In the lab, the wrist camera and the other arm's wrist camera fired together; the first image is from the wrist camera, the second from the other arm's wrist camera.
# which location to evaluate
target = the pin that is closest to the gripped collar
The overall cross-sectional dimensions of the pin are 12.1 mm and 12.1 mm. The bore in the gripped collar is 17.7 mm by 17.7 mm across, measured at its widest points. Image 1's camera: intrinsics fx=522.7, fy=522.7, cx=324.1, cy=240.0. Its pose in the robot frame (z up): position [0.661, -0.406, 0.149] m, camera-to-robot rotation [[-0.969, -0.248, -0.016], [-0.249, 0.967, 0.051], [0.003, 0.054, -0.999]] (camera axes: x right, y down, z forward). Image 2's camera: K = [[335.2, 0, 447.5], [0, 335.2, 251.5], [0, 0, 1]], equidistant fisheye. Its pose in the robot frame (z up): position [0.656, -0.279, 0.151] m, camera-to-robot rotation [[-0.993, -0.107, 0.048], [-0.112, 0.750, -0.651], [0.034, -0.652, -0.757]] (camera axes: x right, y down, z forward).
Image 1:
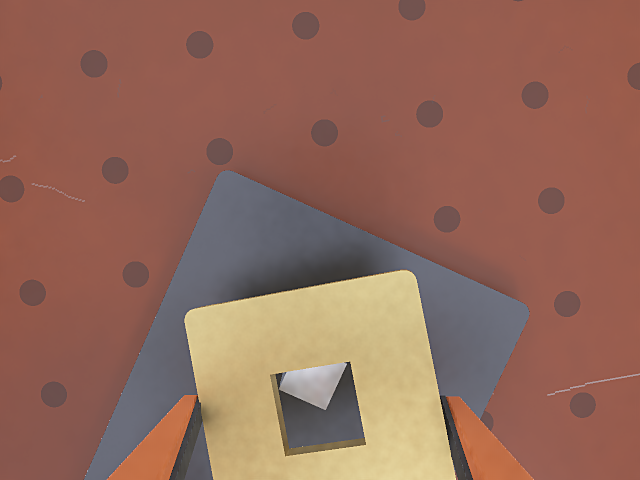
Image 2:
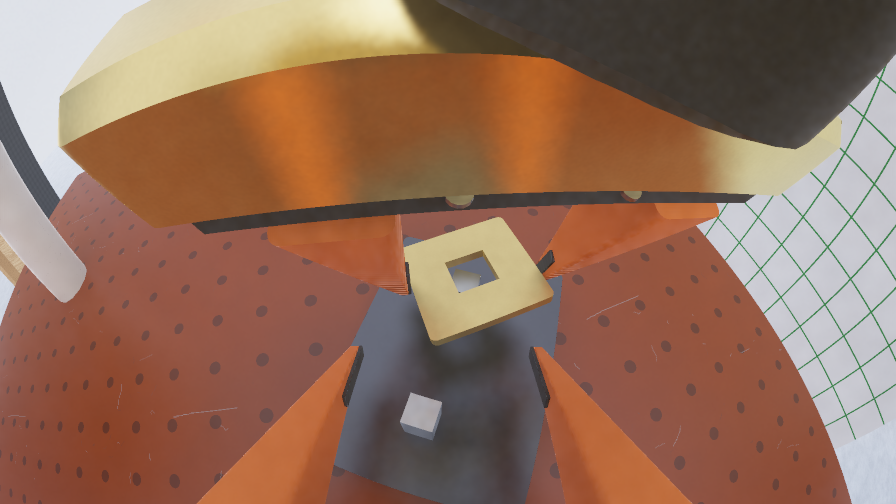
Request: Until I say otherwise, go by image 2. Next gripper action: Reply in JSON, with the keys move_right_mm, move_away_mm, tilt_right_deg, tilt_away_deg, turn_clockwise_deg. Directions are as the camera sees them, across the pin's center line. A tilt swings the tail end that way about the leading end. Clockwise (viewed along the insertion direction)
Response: {"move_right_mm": -2.7, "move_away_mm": 2.7, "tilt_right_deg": 9, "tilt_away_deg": -1, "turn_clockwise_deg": 36}

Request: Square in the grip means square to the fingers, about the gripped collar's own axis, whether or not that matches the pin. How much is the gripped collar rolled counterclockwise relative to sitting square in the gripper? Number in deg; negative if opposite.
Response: +11
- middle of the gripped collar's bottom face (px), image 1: (320, 403)
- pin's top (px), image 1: (312, 376)
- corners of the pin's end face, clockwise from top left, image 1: (299, 343), (346, 364), (325, 410), (278, 389)
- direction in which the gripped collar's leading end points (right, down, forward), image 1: [0.14, 0.01, 0.99]
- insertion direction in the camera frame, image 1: [0.00, -0.05, 1.00]
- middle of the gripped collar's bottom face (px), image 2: (472, 276)
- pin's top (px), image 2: (465, 281)
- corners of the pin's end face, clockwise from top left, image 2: (455, 268), (481, 274), (474, 296), (448, 289)
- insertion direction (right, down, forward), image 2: [-0.03, 0.65, 0.76]
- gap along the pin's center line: 0.81 cm
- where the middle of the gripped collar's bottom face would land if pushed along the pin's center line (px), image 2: (470, 287)
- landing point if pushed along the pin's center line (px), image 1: (320, 390)

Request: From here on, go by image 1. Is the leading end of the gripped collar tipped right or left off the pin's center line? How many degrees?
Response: right, 8°

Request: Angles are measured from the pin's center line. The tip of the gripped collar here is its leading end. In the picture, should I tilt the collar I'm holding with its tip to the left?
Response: Yes

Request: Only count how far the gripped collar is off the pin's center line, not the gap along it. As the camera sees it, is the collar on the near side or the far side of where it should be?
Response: the far side
